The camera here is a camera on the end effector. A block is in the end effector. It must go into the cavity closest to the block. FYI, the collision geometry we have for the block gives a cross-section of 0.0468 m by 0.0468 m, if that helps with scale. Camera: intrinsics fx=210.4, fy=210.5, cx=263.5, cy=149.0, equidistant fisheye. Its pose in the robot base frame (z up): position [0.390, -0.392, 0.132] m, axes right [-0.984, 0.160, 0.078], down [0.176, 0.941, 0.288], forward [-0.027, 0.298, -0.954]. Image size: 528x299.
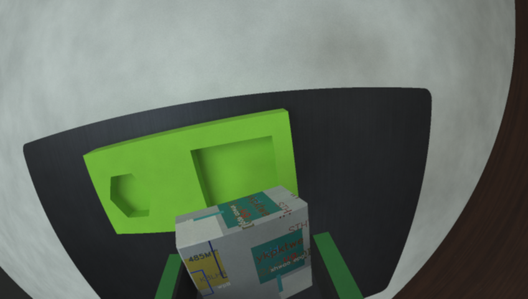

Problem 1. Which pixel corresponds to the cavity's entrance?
(238, 181)
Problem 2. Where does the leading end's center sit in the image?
(241, 244)
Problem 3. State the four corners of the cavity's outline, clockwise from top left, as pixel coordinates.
(190, 150), (272, 135), (282, 207), (210, 218)
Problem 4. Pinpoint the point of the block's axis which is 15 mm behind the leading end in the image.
(252, 263)
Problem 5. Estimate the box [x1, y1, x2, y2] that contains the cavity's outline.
[190, 135, 282, 218]
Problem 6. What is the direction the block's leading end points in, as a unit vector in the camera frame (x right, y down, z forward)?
[-0.38, -0.16, 0.91]
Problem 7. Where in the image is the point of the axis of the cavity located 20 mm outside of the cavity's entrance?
(237, 197)
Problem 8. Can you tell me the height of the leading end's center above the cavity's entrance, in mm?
41
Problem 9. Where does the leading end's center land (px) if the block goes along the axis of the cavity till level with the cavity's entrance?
(242, 199)
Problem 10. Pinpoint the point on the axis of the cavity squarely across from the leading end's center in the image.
(235, 222)
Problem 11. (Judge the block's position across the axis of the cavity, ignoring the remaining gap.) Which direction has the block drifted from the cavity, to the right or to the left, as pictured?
It has drifted to the right.
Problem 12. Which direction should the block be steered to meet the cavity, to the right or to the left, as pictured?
It should be steered to the left.
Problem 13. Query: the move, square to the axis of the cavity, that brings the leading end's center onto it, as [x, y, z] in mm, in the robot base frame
[-0.5, -13.2, 0.0]
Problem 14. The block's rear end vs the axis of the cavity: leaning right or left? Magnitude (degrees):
18° right
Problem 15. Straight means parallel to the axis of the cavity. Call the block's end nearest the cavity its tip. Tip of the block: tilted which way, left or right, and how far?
18° to the left
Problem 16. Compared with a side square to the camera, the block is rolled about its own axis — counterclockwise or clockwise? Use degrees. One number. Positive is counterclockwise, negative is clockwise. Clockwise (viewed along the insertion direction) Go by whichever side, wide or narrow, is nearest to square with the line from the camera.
-10
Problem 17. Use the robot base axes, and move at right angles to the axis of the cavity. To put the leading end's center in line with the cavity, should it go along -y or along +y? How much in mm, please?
13 mm -y
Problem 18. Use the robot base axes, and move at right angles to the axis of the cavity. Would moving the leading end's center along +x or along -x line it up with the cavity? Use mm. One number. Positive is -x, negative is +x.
0
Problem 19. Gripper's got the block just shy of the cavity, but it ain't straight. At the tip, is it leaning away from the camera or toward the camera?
Away
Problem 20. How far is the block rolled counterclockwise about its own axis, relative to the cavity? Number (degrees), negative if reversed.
-1
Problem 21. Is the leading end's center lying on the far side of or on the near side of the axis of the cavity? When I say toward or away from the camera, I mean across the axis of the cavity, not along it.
Far side
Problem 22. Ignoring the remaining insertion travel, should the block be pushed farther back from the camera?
No.
